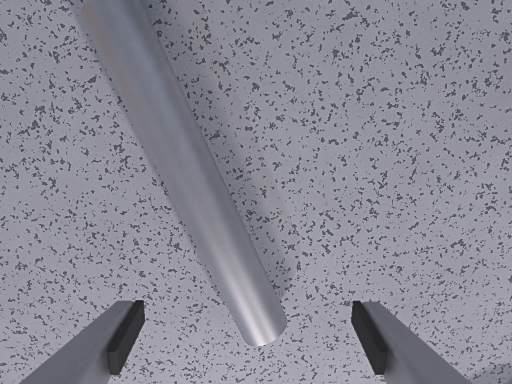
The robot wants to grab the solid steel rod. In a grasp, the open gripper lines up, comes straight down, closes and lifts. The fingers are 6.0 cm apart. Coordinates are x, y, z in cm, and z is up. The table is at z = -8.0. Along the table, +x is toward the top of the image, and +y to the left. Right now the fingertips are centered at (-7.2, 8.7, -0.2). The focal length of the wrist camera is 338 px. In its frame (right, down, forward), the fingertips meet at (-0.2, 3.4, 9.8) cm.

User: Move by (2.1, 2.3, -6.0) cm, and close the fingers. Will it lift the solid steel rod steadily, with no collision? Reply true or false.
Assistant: false

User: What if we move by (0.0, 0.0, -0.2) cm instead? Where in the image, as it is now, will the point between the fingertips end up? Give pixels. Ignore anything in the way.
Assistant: (248, 305)

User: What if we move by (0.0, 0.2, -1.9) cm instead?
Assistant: (242, 277)

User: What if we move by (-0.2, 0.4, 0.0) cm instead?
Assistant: (236, 316)
